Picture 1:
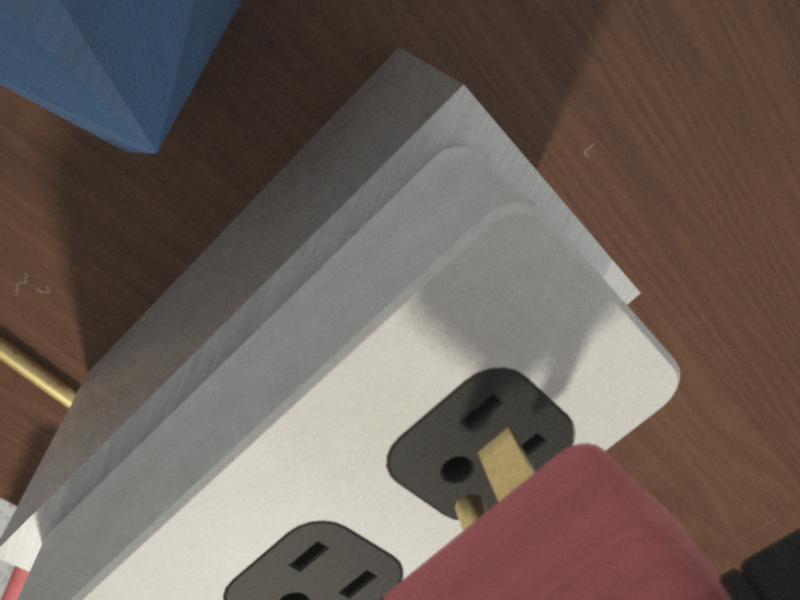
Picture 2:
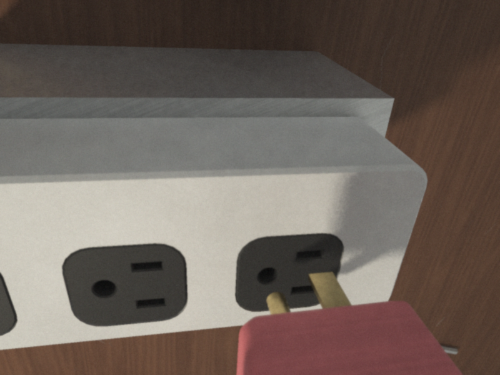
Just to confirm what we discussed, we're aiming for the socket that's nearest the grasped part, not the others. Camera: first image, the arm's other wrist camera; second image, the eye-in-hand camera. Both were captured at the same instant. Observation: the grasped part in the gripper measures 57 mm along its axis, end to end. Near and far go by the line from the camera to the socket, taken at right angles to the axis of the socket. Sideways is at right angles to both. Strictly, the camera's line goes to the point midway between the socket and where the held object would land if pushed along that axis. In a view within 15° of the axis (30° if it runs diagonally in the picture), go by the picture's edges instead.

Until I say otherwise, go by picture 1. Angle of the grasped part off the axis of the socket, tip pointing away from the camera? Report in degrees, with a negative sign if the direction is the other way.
2
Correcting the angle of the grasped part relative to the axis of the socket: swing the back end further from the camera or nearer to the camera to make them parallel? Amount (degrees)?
2° further
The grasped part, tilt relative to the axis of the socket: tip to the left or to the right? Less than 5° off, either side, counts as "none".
none
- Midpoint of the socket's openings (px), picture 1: (482, 449)
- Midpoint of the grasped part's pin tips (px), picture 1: (495, 481)
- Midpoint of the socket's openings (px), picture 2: (289, 274)
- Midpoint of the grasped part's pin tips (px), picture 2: (297, 295)
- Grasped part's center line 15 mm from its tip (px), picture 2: (317, 343)
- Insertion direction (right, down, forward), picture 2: [-0.17, -0.50, 0.85]
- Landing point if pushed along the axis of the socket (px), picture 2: (289, 273)
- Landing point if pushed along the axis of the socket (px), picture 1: (482, 448)
